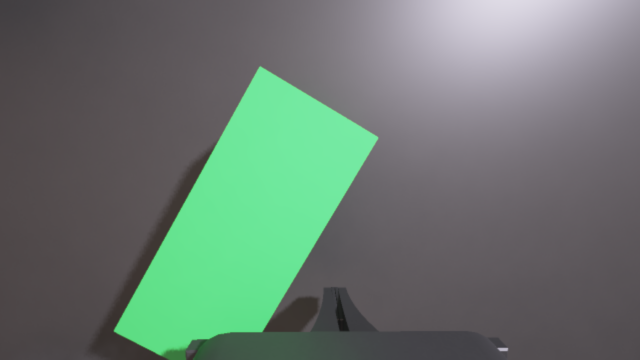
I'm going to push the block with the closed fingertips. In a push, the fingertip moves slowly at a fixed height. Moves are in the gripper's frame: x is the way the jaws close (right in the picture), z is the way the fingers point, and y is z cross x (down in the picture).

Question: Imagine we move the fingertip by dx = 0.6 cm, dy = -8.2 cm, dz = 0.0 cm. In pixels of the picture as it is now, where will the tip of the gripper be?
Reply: [352, 109]

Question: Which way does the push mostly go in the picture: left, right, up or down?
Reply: up

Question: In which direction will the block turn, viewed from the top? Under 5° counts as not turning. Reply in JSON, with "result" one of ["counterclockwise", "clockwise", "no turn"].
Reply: {"result": "counterclockwise"}

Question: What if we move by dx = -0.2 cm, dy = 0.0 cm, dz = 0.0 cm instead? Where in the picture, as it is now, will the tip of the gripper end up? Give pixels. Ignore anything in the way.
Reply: [329, 294]
